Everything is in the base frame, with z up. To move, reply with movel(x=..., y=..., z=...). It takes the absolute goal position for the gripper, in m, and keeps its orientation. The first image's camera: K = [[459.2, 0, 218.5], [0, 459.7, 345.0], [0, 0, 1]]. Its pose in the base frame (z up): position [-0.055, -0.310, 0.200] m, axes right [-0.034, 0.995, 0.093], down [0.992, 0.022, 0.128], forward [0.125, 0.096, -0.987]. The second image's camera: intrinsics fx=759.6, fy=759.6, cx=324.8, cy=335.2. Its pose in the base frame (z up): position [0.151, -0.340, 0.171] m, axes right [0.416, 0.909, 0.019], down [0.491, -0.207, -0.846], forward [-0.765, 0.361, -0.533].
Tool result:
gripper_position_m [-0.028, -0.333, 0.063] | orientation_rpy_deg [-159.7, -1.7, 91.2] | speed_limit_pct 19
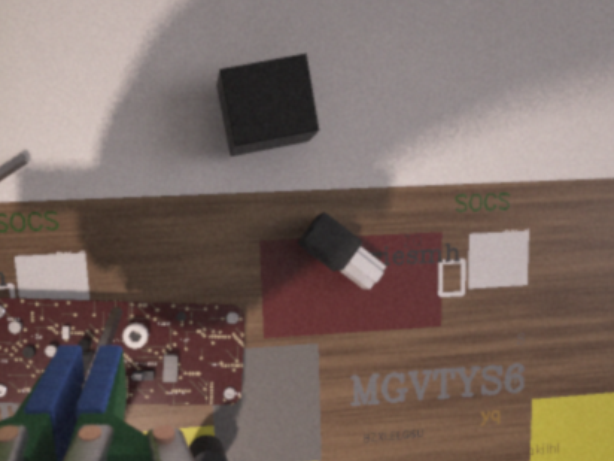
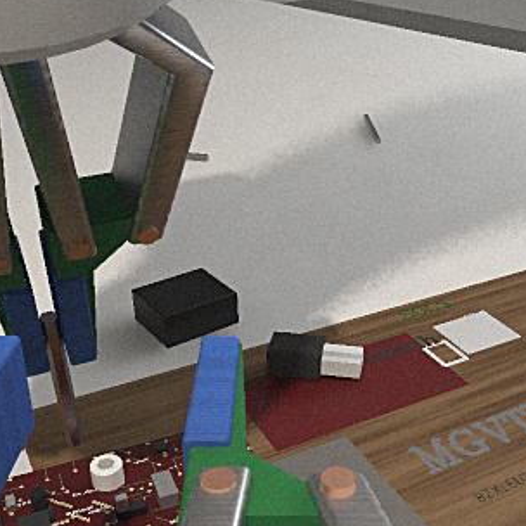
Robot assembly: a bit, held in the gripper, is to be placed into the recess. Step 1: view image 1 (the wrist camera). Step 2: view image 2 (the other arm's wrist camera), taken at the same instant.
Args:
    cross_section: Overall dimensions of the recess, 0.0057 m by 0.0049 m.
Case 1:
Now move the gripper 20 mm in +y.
movel(x=-0.028, y=-0.313, z=0.063)
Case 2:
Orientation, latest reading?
[-159.7, -1.7, 91.2]
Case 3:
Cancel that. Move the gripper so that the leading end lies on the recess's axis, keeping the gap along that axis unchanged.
movel(x=-0.018, y=-0.326, z=0.063)
